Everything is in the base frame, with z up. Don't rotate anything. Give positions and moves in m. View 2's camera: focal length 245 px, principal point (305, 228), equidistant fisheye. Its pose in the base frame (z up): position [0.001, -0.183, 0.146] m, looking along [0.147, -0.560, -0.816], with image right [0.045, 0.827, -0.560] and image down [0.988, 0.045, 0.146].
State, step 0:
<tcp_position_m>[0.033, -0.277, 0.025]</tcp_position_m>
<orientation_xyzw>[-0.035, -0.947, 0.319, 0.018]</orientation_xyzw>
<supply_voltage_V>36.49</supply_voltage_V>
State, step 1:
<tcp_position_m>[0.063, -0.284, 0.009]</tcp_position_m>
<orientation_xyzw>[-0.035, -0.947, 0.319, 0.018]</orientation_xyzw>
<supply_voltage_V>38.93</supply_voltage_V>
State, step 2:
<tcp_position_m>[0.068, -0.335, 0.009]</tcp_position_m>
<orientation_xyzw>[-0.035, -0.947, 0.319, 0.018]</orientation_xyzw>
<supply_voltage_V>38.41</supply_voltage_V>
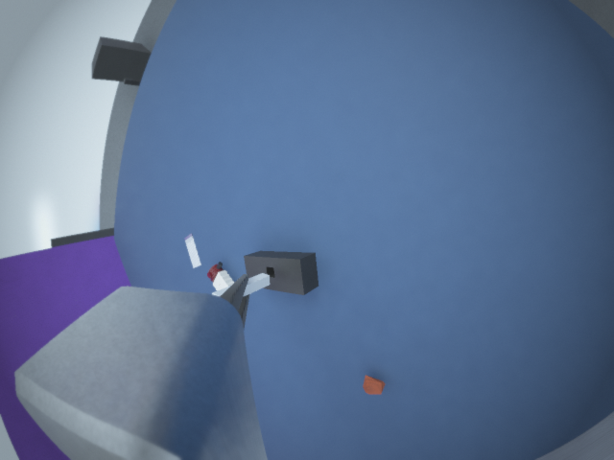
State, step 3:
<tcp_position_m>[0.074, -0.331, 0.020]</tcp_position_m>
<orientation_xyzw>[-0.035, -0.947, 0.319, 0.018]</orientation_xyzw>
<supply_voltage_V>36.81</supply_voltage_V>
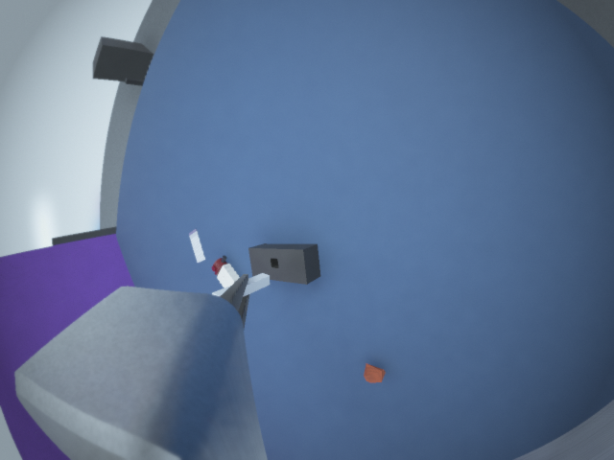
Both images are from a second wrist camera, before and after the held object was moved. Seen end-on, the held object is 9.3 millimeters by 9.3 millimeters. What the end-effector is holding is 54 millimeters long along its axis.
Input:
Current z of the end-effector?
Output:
0.020
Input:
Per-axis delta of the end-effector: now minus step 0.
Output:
[0.041, -0.054, -0.005]
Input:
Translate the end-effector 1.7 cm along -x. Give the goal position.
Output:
[0.057, -0.331, 0.020]
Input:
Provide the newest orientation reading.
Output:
[-0.035, -0.947, 0.319, 0.018]
